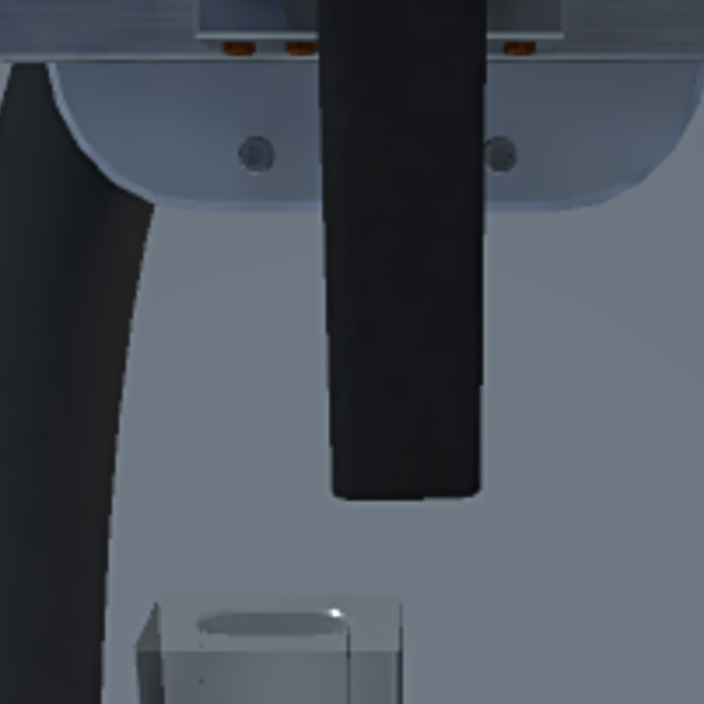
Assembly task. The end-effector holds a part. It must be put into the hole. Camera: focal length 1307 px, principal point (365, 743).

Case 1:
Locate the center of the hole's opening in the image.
(274, 621)
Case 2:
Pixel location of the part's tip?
(406, 494)
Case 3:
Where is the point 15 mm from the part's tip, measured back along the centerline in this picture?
(403, 242)
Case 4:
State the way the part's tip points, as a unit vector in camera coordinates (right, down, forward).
[0.02, 0.93, 0.37]
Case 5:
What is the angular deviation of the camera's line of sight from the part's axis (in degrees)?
79
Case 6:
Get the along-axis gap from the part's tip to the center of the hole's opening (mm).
9.3
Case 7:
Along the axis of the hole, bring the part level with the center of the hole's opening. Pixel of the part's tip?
(404, 633)
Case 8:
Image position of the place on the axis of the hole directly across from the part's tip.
(270, 485)
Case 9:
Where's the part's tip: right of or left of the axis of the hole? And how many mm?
8.8 mm right
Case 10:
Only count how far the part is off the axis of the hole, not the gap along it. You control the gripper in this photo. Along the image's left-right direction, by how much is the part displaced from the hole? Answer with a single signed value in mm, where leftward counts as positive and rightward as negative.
-8.8 mm
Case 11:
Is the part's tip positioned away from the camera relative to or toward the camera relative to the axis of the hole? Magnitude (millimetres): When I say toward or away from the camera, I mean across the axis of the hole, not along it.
2.7 mm toward
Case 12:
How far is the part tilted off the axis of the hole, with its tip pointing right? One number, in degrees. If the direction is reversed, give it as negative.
1
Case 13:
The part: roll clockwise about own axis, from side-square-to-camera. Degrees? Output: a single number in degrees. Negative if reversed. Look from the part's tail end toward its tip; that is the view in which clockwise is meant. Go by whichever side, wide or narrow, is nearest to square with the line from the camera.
-2
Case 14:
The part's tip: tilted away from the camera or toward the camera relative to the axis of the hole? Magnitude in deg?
2° toward
